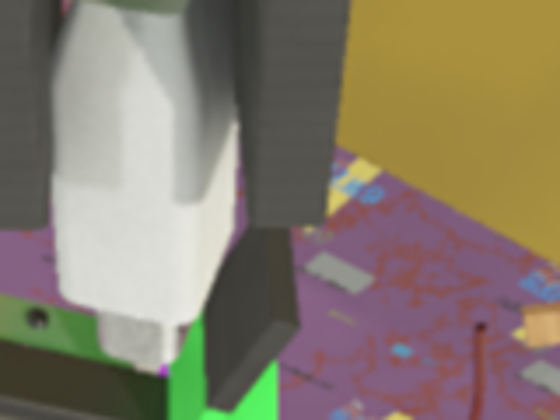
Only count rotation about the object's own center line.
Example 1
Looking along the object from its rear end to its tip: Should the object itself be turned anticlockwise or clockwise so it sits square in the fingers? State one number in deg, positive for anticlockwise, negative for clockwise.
18
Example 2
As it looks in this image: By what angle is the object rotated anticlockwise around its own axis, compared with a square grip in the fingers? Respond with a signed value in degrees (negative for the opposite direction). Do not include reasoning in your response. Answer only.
-18
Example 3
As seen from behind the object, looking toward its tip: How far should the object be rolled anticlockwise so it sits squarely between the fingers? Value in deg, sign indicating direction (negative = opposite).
18
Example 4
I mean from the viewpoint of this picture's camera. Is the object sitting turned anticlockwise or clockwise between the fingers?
clockwise
